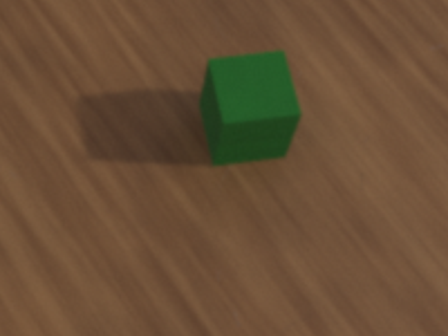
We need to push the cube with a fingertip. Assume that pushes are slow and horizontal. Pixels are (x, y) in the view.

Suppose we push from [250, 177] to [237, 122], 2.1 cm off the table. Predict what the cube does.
It slides, and turns clockwise by about 30° (seen from above).
